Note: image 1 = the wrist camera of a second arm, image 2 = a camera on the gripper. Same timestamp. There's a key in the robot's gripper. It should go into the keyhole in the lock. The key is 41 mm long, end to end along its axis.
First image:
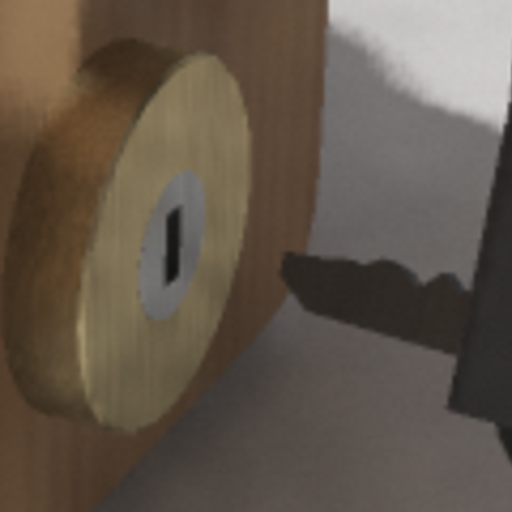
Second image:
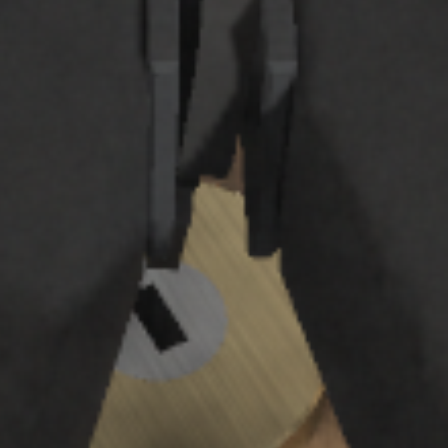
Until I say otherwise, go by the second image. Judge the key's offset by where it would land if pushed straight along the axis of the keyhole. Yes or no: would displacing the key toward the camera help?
No
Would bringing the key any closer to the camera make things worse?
Yes
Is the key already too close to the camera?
Yes
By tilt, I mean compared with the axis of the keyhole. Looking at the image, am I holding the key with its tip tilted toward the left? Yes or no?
Yes
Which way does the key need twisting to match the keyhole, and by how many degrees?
Counterclockwise, 28°
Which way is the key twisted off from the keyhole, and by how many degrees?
Clockwise, 28°
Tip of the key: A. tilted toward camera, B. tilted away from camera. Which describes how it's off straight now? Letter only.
A
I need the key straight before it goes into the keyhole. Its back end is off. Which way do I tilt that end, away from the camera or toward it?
Toward the camera.
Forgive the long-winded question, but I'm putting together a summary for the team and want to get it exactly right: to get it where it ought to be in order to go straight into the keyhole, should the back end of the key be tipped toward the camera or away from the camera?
Toward
